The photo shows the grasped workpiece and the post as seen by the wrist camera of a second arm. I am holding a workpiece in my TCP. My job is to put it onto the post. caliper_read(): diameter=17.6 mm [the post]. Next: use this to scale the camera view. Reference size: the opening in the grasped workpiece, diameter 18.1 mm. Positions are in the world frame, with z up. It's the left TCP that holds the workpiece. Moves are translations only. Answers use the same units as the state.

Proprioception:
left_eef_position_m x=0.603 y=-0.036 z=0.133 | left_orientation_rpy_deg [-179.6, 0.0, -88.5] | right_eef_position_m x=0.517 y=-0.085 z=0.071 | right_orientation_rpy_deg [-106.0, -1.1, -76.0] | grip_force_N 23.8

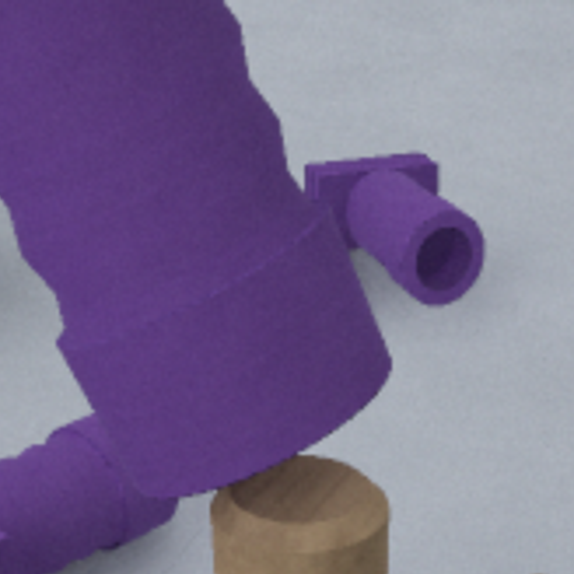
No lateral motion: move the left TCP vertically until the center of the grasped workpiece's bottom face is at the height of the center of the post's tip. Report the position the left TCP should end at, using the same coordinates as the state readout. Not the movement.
x=0.603 y=-0.036 z=0.127

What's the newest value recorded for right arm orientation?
[-106.0, -1.1, -76.0]
